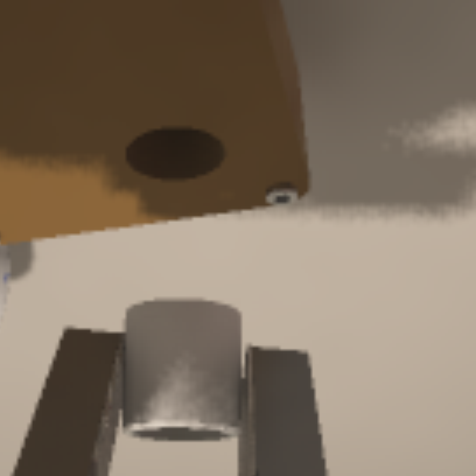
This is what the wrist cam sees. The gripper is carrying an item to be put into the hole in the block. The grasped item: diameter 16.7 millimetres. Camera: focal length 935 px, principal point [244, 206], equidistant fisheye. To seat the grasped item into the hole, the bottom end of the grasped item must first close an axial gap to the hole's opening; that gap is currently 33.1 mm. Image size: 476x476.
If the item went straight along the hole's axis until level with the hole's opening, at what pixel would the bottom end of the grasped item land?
[178, 123]

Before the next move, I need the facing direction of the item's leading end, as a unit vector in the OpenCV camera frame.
[0.00, -0.93, 0.37]

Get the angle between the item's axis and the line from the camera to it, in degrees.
74.8

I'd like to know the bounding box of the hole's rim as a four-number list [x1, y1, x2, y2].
[125, 127, 225, 180]

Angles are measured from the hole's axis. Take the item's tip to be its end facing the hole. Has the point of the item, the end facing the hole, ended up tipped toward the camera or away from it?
Toward the camera

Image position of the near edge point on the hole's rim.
[174, 127]

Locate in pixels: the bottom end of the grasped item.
[183, 314]

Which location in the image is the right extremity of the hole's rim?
[225, 153]

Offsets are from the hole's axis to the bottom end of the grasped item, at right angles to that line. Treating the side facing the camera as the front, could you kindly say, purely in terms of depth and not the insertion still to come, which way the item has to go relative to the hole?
Toward the back

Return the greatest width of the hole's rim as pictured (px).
100

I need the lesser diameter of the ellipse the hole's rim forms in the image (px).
53

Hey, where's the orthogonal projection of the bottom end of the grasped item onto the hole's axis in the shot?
[180, 338]

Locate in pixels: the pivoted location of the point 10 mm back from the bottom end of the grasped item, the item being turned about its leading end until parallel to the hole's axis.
[185, 380]

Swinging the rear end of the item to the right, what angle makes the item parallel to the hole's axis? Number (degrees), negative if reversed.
2.7

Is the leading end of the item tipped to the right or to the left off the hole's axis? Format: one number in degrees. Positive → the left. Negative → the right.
-2.7

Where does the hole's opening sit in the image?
[175, 154]

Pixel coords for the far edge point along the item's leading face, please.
[183, 329]
